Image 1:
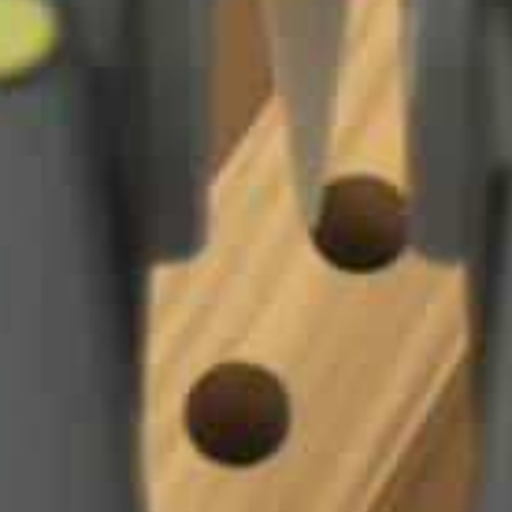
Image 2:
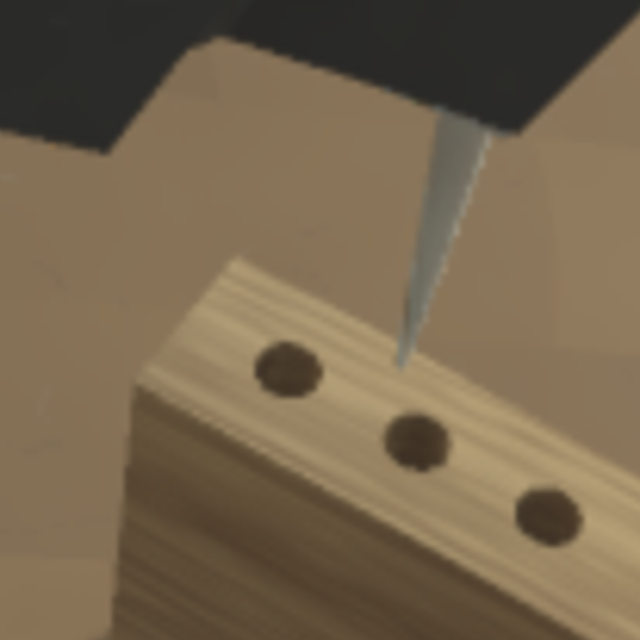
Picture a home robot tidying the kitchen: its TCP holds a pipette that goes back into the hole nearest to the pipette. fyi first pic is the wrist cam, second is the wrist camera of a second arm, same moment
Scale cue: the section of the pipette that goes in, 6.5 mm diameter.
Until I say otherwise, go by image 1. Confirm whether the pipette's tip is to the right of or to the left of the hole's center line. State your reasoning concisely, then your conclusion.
Lower end at [307, 219], hole at [360, 223]
Gap along the axis ≈ 8.1 mm
Pushed straight in, it lands at [306, 264]
Its miss has a component of 51.6 px to the left
Scale that way ≈ 15.37 px/mm
Offset = 51.6 / 15.37 = 3.4 mm
Final answer: Left
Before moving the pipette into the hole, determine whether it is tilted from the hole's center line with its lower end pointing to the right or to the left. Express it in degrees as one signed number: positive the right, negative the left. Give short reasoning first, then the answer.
Lower end at [307, 219]
30 mm back along its center line: [307, 22]
If it were straight, that would be at [315, 25]
The difference has a component of 7.7 px to the left
At about 18.23 px/mm, that's 7.7 / 18.23 = 0.4 mm
Its top leans asin(0.4 / 30) = 1° that way, so its lower end points to the right
Final answer: 1
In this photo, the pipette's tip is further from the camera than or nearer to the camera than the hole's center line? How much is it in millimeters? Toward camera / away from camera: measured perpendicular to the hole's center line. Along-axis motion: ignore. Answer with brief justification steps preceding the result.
Image 1: lower end at [307, 219], hole at [360, 223]
Image 2: lower end at [400, 363], hole at [417, 441]
Let g be the gap along the axis, d the offset away from image 1's camera, and s the offset to the right in image 1
s ≈ -3.4 mm
In image 1 it looks 0.0 mm out along the axis: 0.35 g + 0.94 d + 0.02 s = 0.0
In image 2 it looks 6.8 mm out along the axis: 0.58 g + 0.18 d - 0.79 s = 6.8
Solving: g = 8.0 mm, d = -2.9 mm
Final answer: Nearer, 2.9 mm
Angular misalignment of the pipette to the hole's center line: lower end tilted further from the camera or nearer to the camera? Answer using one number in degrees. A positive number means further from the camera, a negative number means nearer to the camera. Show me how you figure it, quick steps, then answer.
If it were straight, the pipette would be seen about 20° from end-on
It's seen about 21° from end-on
Its top leans 21 - 20 = 1° further from the camera, so its lower end points nearer to the camera
Final answer: -1
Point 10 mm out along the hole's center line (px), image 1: [364, 166]
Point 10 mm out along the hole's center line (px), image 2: [434, 383]
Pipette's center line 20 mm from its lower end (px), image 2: [436, 231]
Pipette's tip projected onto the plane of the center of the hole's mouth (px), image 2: [388, 410]
